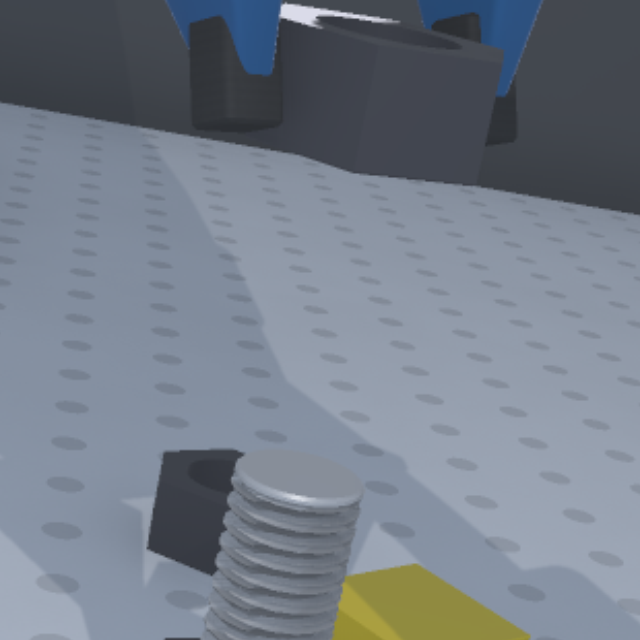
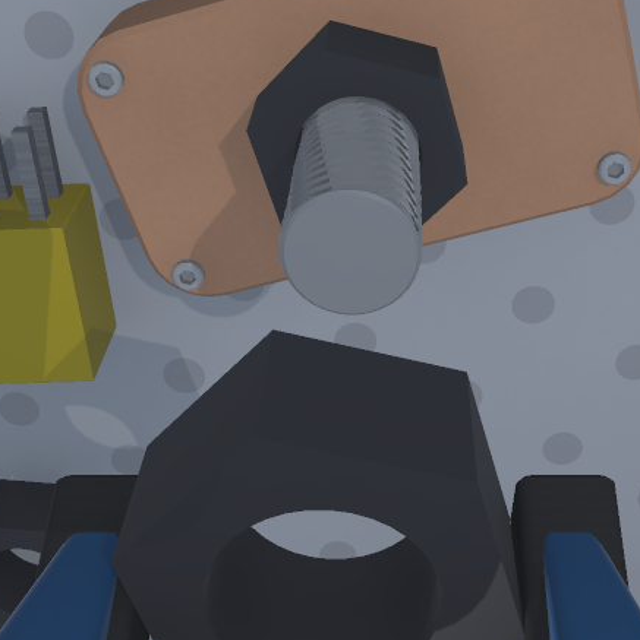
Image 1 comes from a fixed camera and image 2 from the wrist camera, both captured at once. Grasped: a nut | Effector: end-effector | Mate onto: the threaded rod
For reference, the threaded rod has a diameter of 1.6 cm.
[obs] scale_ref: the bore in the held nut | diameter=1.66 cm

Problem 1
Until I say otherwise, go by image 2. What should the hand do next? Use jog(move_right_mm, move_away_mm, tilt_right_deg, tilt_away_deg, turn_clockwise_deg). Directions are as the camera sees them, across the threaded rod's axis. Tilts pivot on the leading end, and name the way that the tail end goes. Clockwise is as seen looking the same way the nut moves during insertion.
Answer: jog(0.0, -0.3, 0, 0, 0)
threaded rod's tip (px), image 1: (300, 473)
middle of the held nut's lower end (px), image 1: (365, 151)
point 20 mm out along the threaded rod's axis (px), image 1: (334, 311)
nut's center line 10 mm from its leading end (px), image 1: (383, 64)
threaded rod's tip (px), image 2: (350, 256)
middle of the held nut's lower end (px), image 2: (332, 480)
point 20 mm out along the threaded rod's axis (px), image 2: (342, 353)
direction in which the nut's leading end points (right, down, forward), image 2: [0.00, -0.51, 0.86]
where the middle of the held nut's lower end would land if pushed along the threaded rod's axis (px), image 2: (350, 258)
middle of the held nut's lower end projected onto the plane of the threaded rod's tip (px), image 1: (298, 472)
